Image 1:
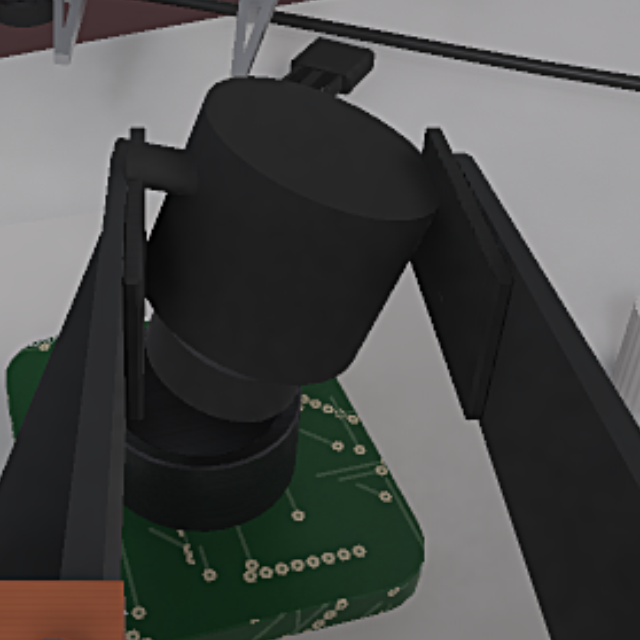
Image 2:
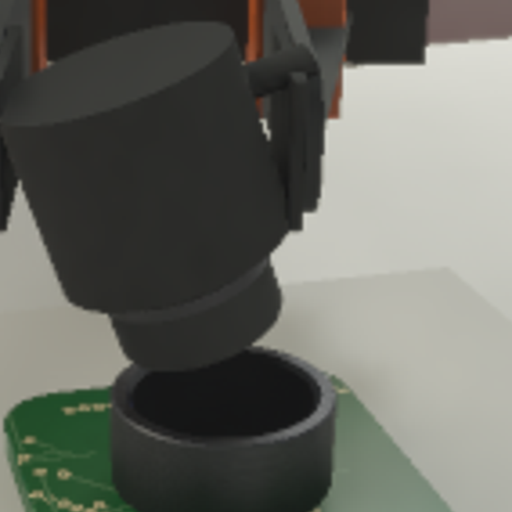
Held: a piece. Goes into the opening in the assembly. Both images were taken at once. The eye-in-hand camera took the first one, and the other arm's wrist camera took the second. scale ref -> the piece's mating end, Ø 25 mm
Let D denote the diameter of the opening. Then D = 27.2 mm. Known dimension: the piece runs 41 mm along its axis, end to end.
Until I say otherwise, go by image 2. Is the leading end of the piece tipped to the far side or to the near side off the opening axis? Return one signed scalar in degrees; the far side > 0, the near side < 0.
3
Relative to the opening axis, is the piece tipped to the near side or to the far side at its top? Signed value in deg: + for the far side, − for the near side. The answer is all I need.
-3
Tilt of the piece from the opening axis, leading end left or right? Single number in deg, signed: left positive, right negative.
-18
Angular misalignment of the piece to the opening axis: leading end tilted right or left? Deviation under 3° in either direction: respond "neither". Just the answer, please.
right
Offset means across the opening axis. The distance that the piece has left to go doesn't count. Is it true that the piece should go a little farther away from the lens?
No
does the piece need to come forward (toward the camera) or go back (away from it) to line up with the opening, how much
forward, 3.6 mm
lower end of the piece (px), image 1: [219, 363]
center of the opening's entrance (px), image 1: [198, 386]
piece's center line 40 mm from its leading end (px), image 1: [320, 150]
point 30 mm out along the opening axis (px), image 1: [201, 236]
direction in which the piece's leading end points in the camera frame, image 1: [-0.32, 0.83, 0.45]
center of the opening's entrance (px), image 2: [223, 390]
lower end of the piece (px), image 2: [203, 327]
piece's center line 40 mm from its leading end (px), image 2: [115, 79]
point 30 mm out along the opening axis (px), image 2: [228, 199]
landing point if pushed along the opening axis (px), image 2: [202, 379]
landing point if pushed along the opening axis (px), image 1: [217, 403]
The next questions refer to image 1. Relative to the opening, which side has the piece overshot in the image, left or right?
Right
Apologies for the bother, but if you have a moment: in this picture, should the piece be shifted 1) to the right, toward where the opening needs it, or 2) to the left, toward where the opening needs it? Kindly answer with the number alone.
2
